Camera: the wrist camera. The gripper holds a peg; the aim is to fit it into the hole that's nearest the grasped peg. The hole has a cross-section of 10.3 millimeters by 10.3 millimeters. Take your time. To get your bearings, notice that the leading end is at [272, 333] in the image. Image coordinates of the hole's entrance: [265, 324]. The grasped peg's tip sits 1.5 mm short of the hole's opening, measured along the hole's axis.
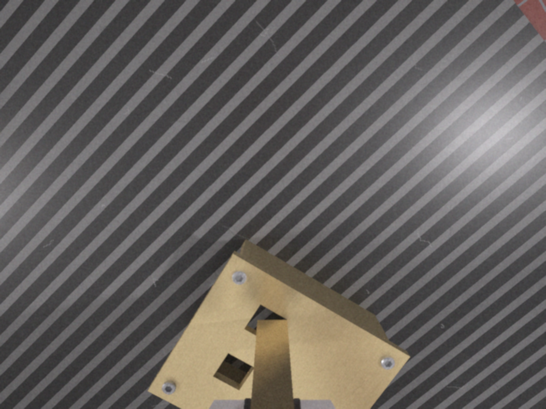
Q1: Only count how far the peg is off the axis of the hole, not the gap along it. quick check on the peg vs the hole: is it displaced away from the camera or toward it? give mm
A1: away from the camera, 2.4 mm
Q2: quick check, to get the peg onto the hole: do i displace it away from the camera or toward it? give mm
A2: toward the camera, 2.4 mm
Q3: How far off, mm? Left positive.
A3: -2.2 mm
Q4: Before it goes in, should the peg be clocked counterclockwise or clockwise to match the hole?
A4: clockwise
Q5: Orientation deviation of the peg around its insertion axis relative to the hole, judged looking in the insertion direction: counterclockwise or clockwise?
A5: counterclockwise
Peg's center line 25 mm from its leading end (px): [272, 386]
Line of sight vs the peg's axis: 31 deg
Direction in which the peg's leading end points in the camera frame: [0.00, -0.20, 0.98]
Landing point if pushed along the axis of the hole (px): [272, 331]
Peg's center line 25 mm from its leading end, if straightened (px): [272, 386]
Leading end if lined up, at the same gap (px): [265, 326]
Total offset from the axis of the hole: 3.2 mm
